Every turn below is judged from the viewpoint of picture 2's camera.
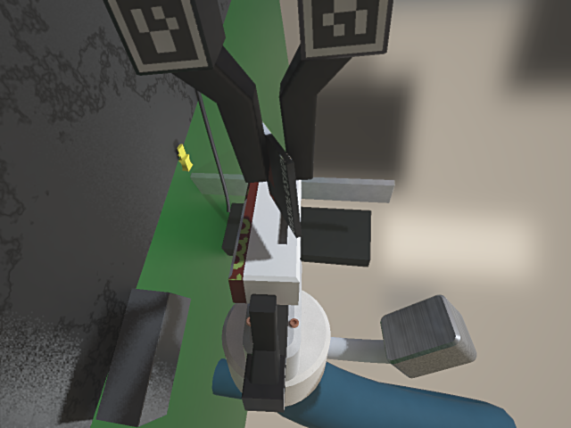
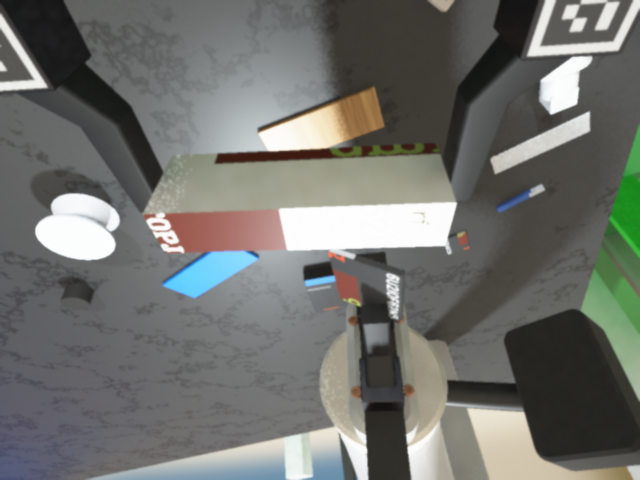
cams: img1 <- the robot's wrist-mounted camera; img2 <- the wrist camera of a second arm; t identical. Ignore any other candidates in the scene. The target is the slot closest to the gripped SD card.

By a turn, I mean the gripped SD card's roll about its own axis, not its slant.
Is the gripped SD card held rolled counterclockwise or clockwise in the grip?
Clockwise
